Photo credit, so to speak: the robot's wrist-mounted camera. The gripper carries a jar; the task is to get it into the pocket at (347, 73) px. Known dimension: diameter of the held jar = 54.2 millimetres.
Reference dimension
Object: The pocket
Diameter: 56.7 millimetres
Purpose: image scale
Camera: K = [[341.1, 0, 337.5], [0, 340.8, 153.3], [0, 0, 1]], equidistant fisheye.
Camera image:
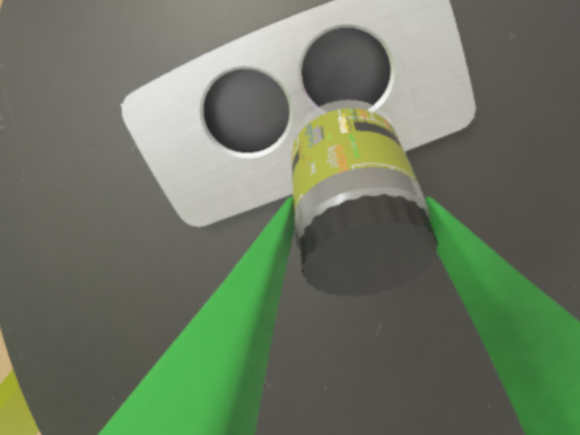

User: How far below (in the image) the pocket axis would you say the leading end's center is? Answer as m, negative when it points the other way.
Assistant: 0.0293
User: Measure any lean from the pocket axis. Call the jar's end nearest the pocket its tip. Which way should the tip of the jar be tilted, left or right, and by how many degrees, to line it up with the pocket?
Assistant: Right, 2 degrees
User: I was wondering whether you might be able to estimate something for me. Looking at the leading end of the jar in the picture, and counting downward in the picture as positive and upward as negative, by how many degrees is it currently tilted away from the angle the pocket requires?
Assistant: -17°
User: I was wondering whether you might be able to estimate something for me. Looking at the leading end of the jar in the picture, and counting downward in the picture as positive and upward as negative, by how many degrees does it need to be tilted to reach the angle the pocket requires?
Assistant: +17°
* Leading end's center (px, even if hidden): (343, 143)
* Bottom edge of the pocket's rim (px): (347, 116)
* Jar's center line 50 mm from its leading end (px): (360, 217)
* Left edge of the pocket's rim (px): (301, 74)
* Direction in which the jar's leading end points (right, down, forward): [-0.13, -0.64, 0.76]
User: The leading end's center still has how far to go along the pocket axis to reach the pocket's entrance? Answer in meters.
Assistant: Can't tell exactly when looking along the axis: about 0.0260 to 0.0480 m. A side view would settle it.
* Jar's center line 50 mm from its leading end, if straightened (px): (359, 189)
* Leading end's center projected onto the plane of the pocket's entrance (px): (334, 118)
